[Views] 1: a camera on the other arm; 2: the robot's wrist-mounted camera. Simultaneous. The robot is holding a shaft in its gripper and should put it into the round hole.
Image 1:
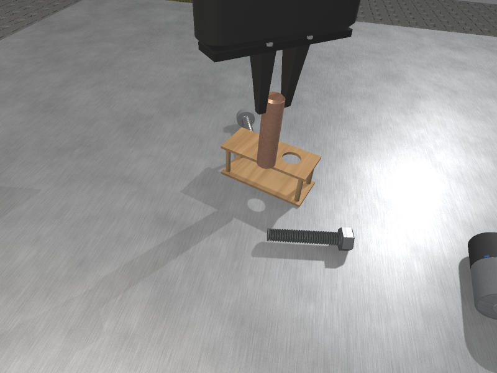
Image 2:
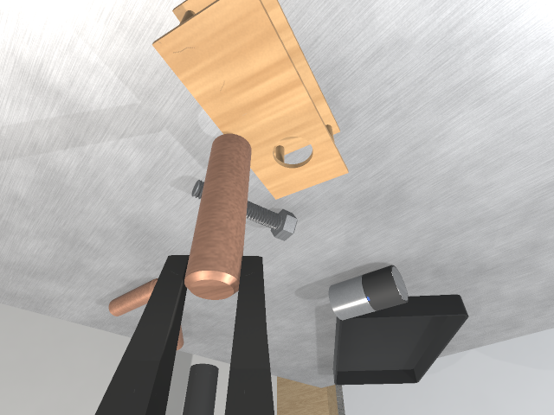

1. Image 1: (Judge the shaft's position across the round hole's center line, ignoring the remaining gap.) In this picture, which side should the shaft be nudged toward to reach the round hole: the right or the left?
It should be nudged toward the right.

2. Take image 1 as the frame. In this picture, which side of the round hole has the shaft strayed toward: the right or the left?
It has strayed toward the left.

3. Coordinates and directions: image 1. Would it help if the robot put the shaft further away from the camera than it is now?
Yes
